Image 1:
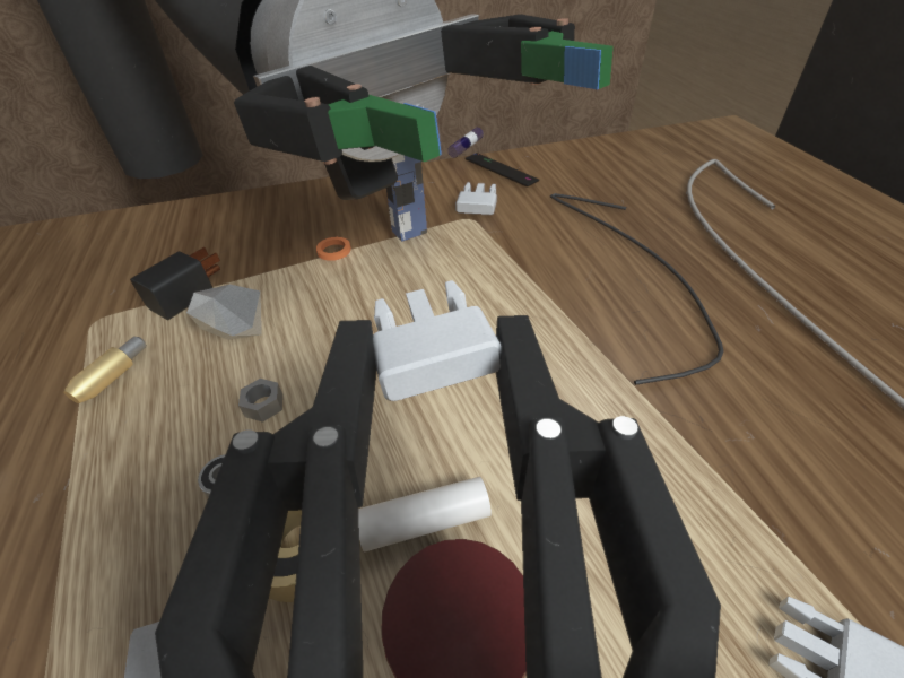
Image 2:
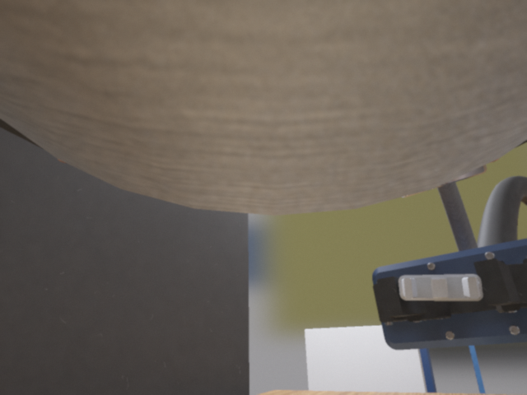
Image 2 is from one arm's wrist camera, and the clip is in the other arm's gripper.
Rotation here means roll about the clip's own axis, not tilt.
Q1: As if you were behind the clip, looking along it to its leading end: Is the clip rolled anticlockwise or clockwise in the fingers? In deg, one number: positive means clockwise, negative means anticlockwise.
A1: -9
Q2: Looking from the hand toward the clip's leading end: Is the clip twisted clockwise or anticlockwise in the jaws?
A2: anticlockwise
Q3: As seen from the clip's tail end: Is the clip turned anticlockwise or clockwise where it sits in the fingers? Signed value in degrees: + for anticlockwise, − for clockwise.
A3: 9
